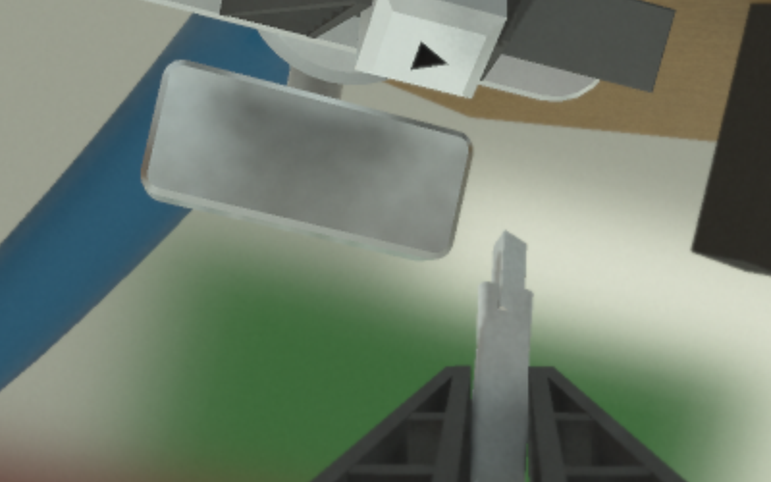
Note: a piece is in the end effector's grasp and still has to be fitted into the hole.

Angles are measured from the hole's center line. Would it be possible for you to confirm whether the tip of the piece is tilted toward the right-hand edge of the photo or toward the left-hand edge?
It is tilted toward the right-hand edge.

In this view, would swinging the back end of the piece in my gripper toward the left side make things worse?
Yes

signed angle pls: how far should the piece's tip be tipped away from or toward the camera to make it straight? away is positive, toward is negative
+8.3°

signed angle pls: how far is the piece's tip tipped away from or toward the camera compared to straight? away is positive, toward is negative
-8.3°

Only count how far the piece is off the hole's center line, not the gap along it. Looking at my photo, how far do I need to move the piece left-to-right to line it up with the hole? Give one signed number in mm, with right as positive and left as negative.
-9.8 mm

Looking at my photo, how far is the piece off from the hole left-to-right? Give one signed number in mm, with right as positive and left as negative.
+9.8 mm
